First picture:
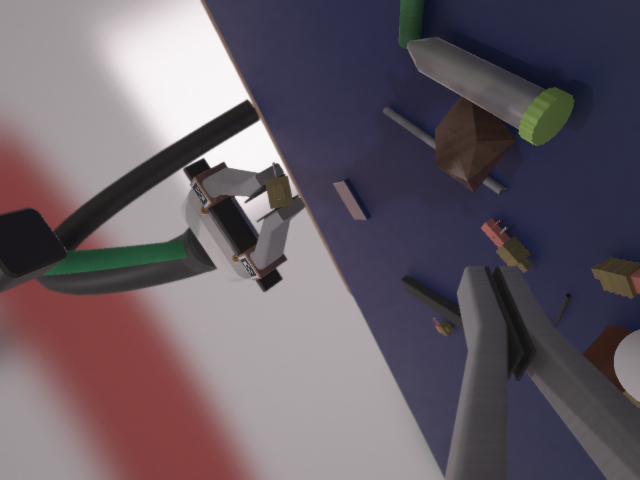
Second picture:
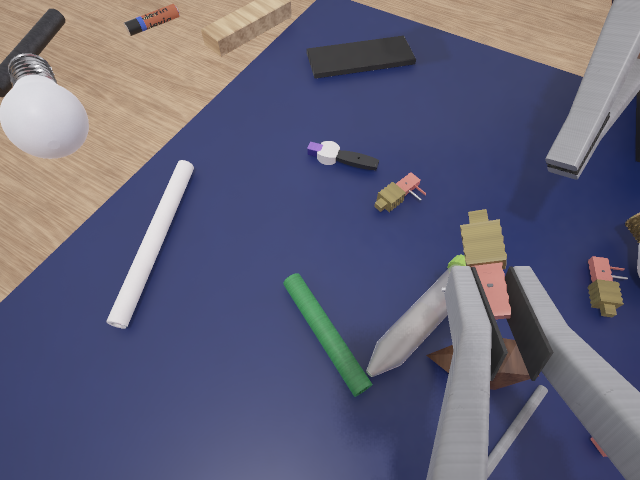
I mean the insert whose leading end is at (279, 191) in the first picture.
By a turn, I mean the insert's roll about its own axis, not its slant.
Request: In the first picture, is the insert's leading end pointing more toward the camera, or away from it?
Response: toward

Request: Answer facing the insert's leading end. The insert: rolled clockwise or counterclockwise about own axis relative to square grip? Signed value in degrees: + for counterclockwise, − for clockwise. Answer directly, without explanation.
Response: -20.9

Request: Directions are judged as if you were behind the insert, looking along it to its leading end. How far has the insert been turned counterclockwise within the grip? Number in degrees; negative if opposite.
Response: +20.9

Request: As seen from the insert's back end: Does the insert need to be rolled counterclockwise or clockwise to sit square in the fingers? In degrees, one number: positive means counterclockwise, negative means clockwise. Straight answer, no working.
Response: -20.9

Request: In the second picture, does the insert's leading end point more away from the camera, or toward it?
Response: away
